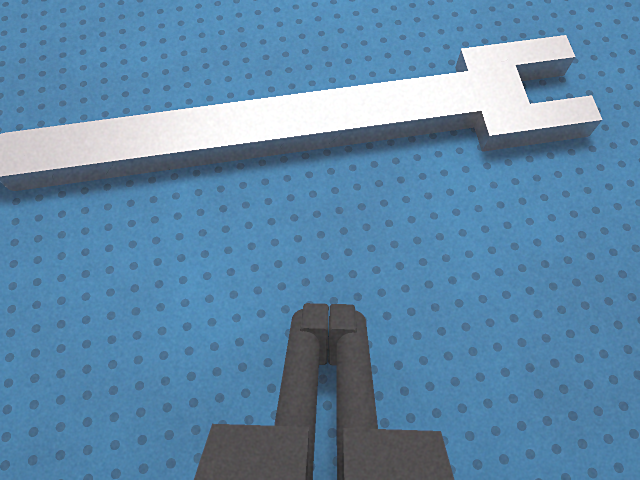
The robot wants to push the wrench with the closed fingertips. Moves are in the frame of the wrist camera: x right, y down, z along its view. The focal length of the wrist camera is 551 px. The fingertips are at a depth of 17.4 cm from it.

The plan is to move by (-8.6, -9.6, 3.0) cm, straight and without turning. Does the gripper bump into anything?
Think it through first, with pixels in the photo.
Path of the gripper's tip: (328, 321) to (94, 48)
Height above the table: 0.5 cm to 1.5 cm
After 7.6 cm, a finger hits the wrench at (155, 155).
Answer: Yes
